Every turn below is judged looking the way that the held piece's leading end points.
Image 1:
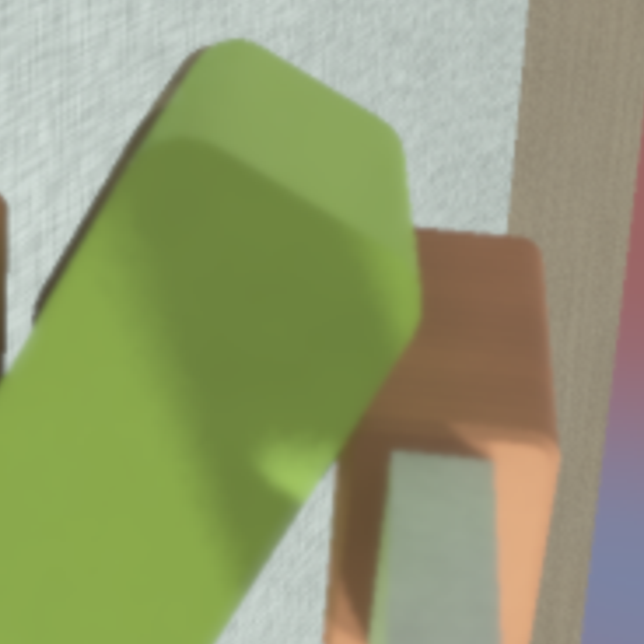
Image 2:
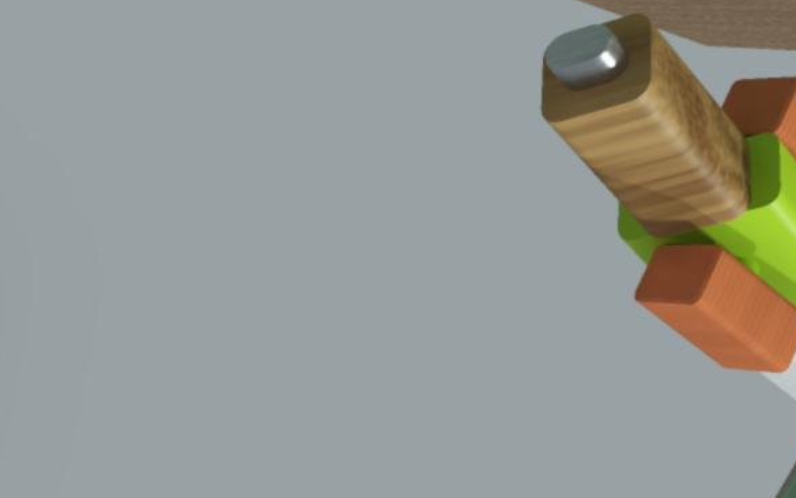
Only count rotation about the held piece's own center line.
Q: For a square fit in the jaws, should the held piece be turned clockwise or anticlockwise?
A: anticlockwise

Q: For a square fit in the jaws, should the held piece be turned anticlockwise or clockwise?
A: anticlockwise
